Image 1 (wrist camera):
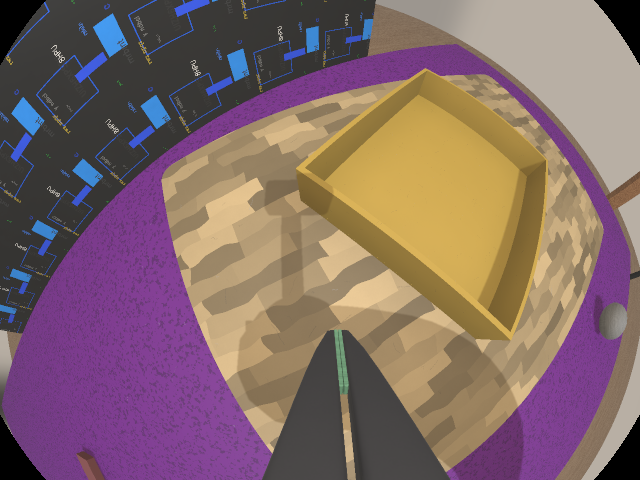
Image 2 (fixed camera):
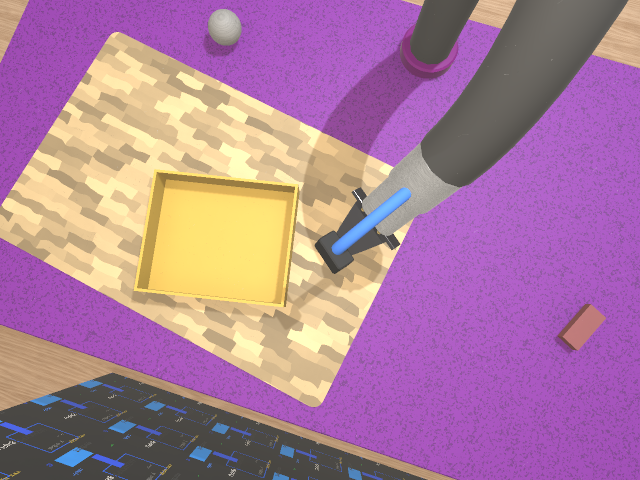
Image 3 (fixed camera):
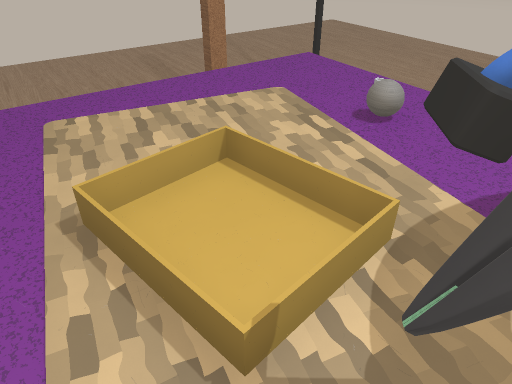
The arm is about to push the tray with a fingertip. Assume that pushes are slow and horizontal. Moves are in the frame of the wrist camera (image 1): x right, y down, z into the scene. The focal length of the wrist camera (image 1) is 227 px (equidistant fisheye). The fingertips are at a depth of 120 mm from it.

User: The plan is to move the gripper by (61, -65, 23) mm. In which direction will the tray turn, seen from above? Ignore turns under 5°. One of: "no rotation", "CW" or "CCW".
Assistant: no rotation
